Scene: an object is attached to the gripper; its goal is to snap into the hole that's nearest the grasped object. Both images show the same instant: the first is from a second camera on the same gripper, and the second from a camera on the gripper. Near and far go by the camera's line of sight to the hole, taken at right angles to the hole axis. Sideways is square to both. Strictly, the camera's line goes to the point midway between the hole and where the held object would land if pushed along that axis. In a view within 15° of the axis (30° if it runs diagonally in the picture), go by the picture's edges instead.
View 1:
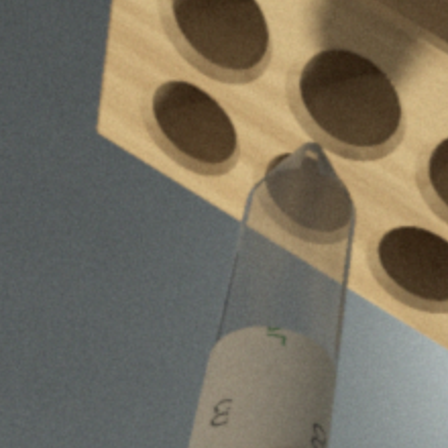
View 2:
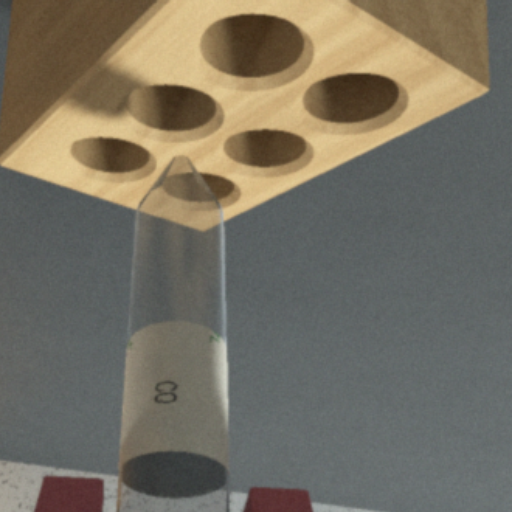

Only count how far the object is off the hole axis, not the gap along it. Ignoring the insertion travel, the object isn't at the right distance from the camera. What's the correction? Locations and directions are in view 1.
Bring it closer to the camera.
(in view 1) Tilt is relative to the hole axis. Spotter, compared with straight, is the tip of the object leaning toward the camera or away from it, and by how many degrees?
Away from the camera, 14°
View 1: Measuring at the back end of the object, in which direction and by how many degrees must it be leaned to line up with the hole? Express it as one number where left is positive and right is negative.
+16°
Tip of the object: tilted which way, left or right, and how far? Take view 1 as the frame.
16° to the left
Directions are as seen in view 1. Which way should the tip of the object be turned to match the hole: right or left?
Right
